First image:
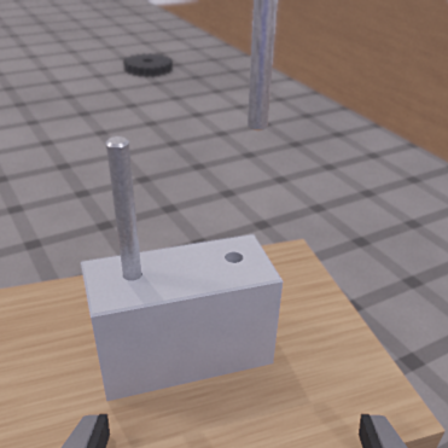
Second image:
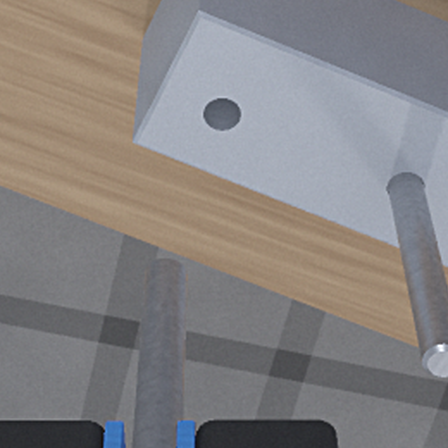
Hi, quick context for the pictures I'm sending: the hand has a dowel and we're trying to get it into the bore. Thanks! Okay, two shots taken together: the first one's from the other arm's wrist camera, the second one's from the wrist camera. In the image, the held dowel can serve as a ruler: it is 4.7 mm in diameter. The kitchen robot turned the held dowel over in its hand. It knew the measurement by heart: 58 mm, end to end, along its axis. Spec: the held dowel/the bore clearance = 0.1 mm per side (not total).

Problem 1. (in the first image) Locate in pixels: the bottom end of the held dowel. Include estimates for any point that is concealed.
(257, 127)
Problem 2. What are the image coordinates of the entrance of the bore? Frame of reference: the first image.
(234, 257)
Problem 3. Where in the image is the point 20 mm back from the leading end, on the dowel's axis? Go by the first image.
(263, 34)
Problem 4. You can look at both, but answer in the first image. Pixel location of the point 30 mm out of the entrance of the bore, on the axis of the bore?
(238, 151)
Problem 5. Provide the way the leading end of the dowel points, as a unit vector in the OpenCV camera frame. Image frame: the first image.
[-0.03, 0.77, 0.64]
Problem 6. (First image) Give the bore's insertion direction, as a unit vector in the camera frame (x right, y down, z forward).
[-0.03, 0.77, 0.64]
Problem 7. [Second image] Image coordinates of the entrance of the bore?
(222, 114)
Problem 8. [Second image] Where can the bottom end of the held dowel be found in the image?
(166, 272)
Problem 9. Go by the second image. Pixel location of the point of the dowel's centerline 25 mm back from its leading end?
(158, 431)
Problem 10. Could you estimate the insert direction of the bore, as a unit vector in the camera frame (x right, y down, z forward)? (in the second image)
[0.08, -0.44, 0.89]
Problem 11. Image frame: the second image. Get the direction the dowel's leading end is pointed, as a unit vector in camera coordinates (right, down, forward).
[0.08, -0.44, 0.89]
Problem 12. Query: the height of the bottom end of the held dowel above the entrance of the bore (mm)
33.9 mm
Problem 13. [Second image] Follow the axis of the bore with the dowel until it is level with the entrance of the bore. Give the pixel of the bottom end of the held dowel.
(174, 118)
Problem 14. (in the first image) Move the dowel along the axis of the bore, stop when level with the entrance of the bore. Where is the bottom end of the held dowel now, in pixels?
(249, 247)
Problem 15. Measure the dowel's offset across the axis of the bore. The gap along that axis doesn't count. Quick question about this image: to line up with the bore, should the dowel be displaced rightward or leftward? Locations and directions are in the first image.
It should be displaced leftward.
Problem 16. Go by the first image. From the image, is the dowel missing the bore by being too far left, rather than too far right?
No
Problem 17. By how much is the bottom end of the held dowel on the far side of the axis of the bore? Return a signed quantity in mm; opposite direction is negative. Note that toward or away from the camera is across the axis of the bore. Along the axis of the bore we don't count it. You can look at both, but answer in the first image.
5.0
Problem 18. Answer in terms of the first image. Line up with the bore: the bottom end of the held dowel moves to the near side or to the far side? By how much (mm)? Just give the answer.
near side, 5.0 mm
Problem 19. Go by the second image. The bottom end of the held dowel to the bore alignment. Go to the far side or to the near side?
near side
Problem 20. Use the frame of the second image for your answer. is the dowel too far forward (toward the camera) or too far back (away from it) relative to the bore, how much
too far back, 0.8 mm
